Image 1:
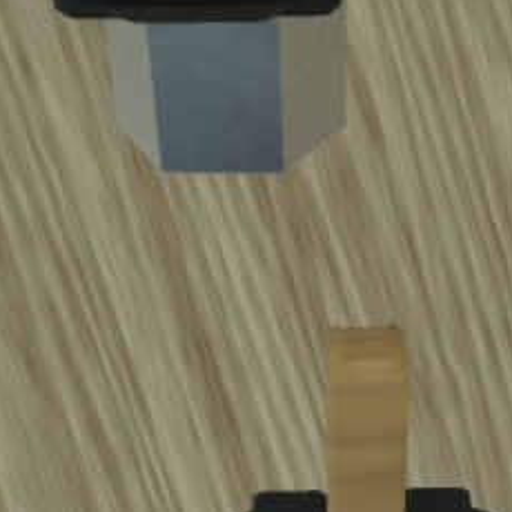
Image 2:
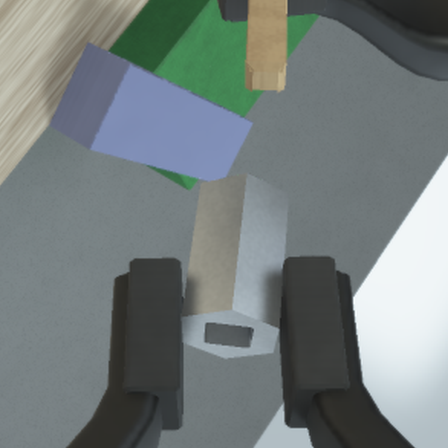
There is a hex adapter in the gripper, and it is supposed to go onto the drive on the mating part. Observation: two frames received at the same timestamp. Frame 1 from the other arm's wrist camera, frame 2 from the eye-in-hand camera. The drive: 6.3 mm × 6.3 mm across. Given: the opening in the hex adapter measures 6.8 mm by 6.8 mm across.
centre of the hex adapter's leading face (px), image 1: (231, 129)
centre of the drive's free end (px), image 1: (366, 343)
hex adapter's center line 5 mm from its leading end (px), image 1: (227, 57)
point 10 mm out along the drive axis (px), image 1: (367, 232)
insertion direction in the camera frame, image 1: [0.01, 0.72, 0.69]
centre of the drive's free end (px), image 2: (265, 81)
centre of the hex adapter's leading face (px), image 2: (243, 201)
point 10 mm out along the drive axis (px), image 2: (263, 130)
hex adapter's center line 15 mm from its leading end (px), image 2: (233, 284)
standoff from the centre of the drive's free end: 17 mm
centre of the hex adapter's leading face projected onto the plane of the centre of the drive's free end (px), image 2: (247, 118)
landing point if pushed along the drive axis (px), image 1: (247, 325)
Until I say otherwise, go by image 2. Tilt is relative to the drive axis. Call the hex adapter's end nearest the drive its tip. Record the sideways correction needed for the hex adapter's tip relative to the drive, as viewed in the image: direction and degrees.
Left, 3°
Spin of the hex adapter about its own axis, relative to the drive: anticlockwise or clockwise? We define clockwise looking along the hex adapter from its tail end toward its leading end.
clockwise
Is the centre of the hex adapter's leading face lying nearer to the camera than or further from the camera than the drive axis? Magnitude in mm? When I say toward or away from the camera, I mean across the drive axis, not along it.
9 mm further
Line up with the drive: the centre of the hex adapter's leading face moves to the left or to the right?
right
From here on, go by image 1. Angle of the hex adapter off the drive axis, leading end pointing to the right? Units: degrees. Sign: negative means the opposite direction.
-1
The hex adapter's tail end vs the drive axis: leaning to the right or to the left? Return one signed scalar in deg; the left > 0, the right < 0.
-1
